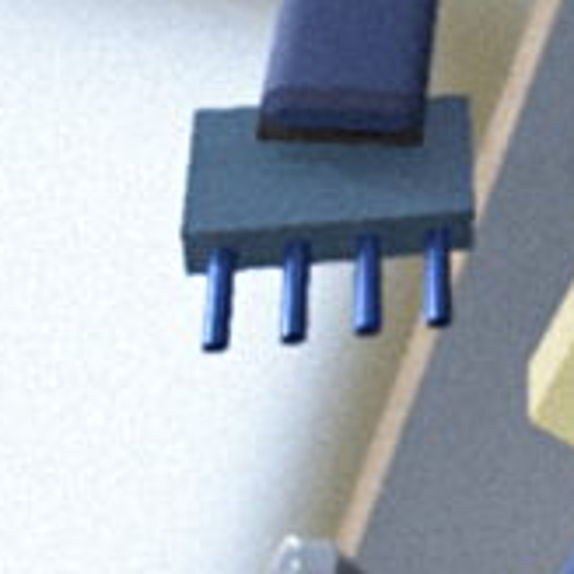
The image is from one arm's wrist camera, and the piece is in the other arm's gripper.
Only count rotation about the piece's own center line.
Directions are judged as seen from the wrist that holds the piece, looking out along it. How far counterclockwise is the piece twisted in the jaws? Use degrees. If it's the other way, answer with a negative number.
-4
